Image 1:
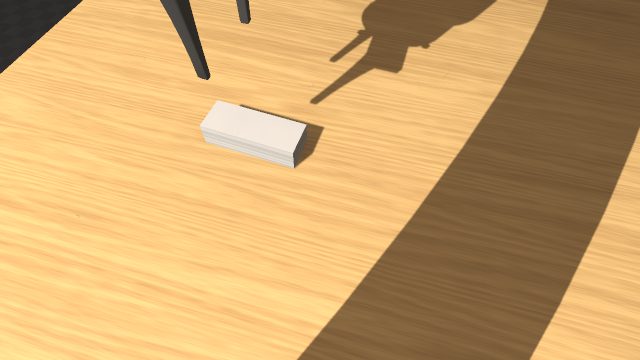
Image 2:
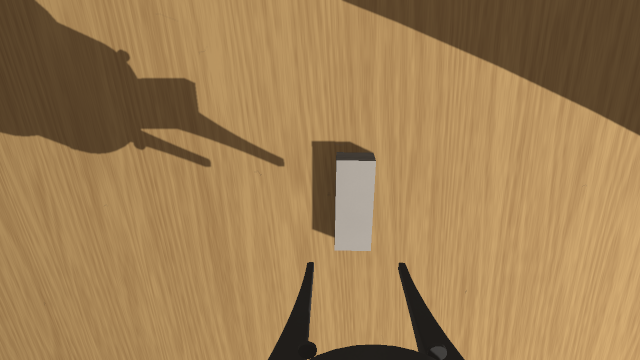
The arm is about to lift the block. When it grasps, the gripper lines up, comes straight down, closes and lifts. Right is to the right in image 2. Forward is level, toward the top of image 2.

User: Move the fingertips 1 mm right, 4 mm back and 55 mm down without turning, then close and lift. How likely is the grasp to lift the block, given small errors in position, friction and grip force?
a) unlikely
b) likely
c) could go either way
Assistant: b
